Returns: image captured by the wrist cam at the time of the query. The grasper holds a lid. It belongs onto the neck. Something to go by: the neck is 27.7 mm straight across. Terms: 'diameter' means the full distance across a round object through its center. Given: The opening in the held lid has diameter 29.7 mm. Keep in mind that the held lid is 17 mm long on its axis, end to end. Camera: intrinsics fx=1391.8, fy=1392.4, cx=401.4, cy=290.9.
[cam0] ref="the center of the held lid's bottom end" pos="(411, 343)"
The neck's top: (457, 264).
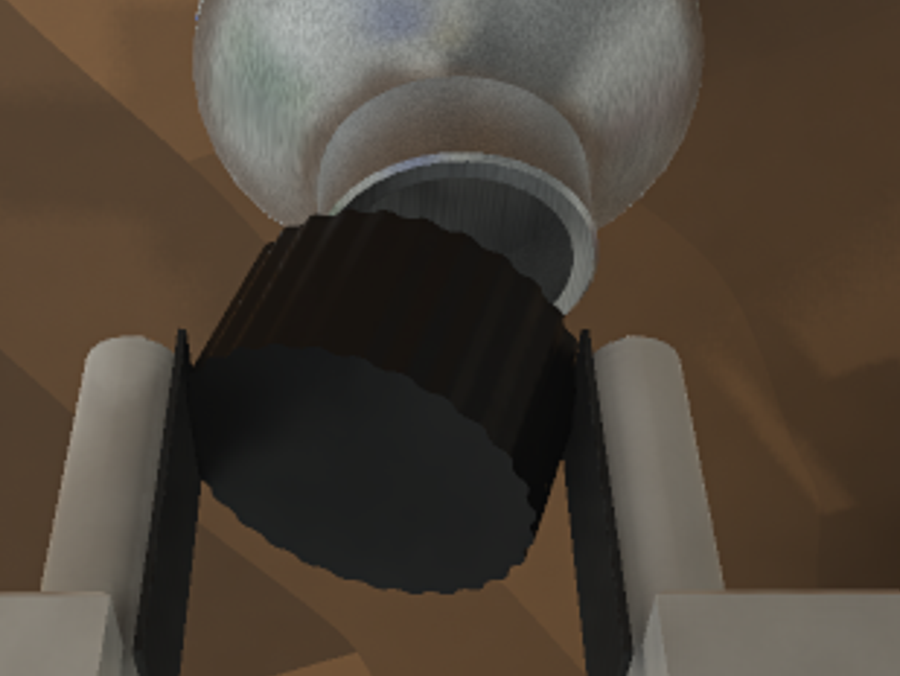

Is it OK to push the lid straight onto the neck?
Not yet. Tilt the lid's back end 20° to the right, pivoting on its leading end. Move the lid 4.6 mm to the right and 3.6 mm nearer to the camera. Then guide it straight on.

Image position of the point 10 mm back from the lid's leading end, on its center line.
(376, 421)

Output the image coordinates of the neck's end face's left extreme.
(321, 269)

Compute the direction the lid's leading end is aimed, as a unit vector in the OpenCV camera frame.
[0.33, -0.68, 0.65]

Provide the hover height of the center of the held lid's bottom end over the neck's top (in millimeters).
6.9

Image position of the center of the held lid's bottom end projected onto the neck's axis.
(459, 316)

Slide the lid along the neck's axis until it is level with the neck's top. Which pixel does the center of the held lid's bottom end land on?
(411, 292)
